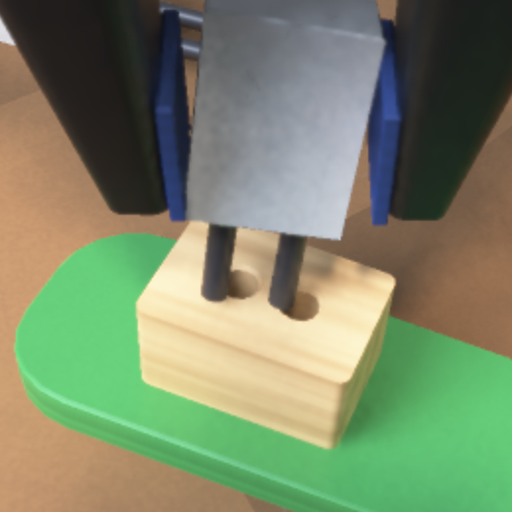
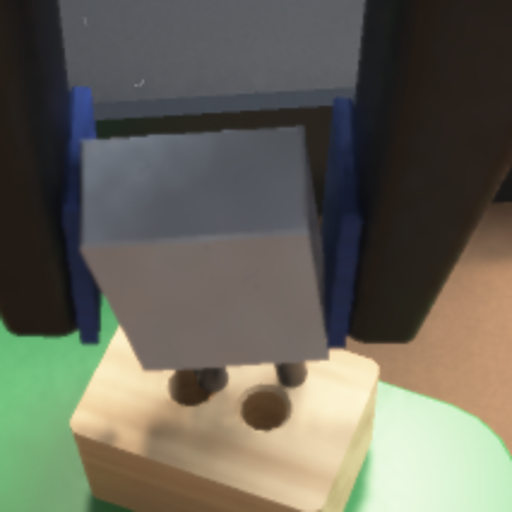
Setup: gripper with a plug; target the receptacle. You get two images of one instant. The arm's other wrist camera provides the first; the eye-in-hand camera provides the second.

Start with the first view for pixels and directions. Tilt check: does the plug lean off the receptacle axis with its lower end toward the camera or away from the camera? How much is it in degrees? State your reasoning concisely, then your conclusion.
Lower end at (247, 297)
30 mm back along its center line: (285, 65)
If it were straight, that would be at (257, 91)
The difference has a component of 33.2 px away from the camera
At about 6.42 px/mm, that's 33.2 / 6.42 = 5.2 mm
Its upper end leans asin(5.2 / 30) = 10° that way, so its lower end points toward the camera
Answer: toward, 10°
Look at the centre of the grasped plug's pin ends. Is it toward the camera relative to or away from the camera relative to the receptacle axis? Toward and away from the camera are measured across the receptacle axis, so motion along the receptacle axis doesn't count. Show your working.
The first view: lower end at (247, 297), receptacle at (269, 292)
The second view: lower end at (252, 375), receptacle at (227, 395)
Let g be the gap along the axis, d the offset away from the first view's camera, and s the offset to the right in the first view
s ≈ -2.6 mm
In the first view it looks -0.9 mm out along the axis: 0.67 g + 0.74 d + 0.01 s = -0.9
In the second view it looks 1.8 mm out along the axis: 0.53 g - 0.84 d + 0.09 s = 1.8
Solving: g = 0.8 mm, d = -1.9 mm
Answer: toward
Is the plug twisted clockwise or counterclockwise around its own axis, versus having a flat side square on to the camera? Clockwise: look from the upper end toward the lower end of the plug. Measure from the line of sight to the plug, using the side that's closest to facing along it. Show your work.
Across its lower end, its midline runs from (201, 292) to (293, 303)
Square to the camera, that would run from (201, 289) to (293, 305)
So it's rolled about 6° counterclockwise
Answer: counterclockwise
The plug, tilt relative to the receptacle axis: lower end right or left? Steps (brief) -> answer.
Lower end at (247, 297)
30 mm back along its center line: (285, 65)
If it were straight, that would be at (257, 91)
The difference has a component of 26.8 px right
At about 10.22 px/mm, that's 26.8 / 10.22 = 2.6 mm
Its upper end leans asin(2.6 / 30) = 5° that way, so its lower end points left
Answer: left
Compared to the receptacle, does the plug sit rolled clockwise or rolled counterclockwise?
counterclockwise
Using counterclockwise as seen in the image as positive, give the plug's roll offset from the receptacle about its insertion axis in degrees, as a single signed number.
22
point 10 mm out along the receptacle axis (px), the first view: (274, 233)
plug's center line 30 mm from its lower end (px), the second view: (206, 229)
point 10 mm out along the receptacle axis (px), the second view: (221, 339)
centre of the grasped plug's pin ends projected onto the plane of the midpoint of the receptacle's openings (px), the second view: (253, 380)
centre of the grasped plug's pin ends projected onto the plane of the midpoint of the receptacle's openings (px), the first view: (247, 302)
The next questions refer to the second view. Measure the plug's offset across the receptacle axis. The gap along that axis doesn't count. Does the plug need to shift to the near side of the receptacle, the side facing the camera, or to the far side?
near
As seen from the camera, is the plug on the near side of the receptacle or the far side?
far
